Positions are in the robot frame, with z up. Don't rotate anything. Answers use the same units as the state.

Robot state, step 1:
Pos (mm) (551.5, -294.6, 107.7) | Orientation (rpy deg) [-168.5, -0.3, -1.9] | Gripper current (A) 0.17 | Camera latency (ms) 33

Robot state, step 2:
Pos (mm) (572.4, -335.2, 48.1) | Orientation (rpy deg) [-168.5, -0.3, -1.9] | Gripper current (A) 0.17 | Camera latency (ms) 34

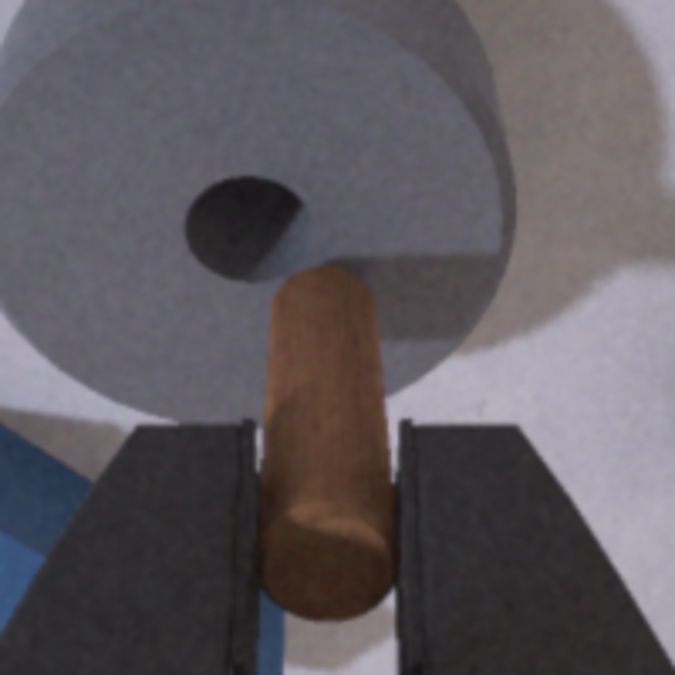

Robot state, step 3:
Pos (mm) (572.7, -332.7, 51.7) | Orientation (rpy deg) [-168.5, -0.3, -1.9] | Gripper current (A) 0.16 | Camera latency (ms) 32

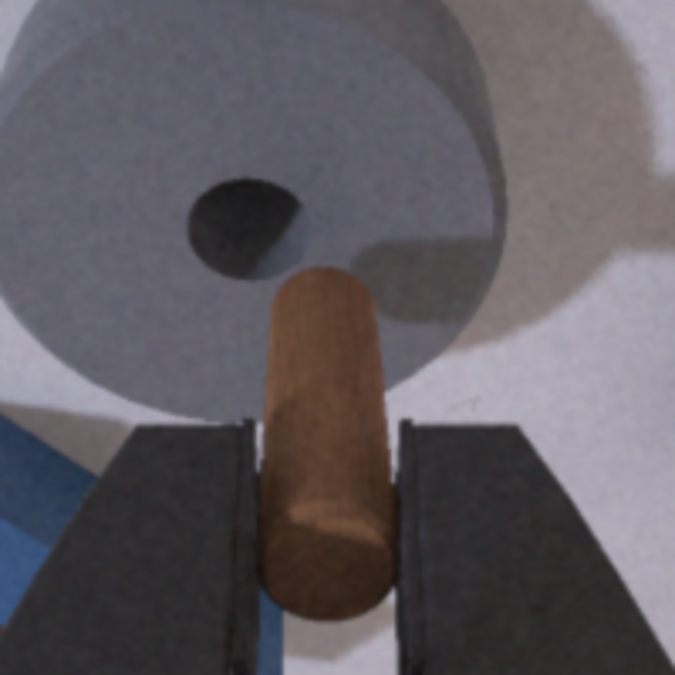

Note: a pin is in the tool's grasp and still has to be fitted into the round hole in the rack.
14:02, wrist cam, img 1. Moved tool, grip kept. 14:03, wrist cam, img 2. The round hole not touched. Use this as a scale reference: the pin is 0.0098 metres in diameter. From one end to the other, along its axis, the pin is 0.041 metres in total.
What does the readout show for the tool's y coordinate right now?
-332.7

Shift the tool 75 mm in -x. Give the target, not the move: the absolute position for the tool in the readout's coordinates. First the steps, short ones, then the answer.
Now at (572.7, -332.7, 51.7)
Move by (-75.0, 0.0, 0.0)
x: 572.7 - 75.0 = 497.7
y: -332.7 + 0.0 = -332.7
z: 51.7 + 0.0 = 51.7
So: (497.7, -332.7, 51.7)

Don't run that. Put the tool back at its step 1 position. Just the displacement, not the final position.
(-21.2, 38.1, 56.0)

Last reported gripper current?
0.16 A
